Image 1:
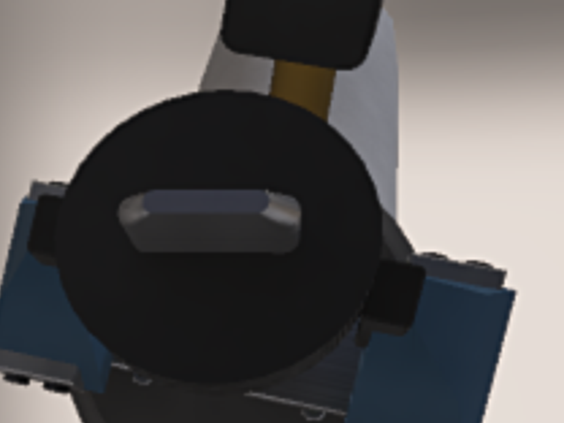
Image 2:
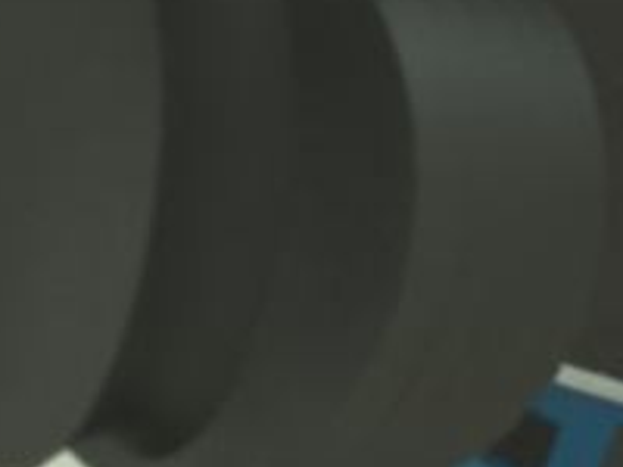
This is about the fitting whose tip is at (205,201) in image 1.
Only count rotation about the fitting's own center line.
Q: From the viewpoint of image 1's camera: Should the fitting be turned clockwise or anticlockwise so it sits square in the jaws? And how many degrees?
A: 11° clockwise
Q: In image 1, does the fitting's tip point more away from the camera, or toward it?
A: toward
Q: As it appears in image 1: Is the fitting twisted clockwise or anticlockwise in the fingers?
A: anticlockwise
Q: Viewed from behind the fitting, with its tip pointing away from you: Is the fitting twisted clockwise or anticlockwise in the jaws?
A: clockwise
